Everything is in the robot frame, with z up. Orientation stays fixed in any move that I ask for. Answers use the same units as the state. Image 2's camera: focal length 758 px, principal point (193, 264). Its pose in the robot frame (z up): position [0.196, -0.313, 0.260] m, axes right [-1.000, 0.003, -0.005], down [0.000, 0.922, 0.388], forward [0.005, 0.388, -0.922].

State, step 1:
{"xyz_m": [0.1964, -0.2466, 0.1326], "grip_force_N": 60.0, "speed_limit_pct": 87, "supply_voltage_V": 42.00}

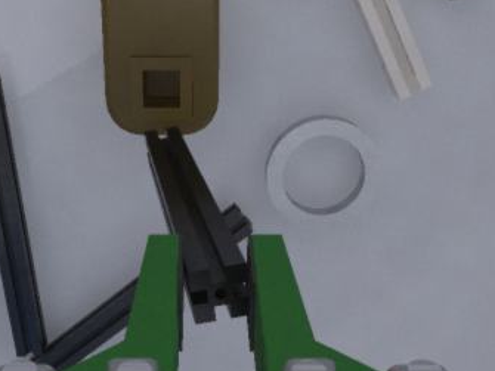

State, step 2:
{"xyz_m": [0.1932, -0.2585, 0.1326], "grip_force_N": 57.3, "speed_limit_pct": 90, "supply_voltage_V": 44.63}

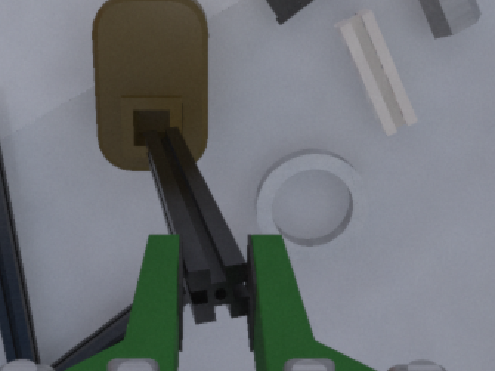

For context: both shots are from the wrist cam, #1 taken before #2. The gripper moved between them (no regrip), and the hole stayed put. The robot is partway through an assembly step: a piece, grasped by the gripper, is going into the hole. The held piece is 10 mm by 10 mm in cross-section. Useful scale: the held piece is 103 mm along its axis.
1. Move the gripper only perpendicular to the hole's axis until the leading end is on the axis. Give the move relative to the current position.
[0.0039, -0.0024, 0.0000]

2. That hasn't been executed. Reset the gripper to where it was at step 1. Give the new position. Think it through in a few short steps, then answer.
Now at [0.1932, -0.2585, 0.1326]
Move by [0.0032, 0.0119, 0.0000]
x: 0.1932 + 0.0032 = 0.1964
y: -0.2585 + 0.0119 = -0.2466
z: 0.1326 + 0.0000 = 0.1326
Answer: [0.1964, -0.2466, 0.1326]

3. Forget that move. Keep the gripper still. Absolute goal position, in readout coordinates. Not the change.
[0.1932, -0.2585, 0.1326]
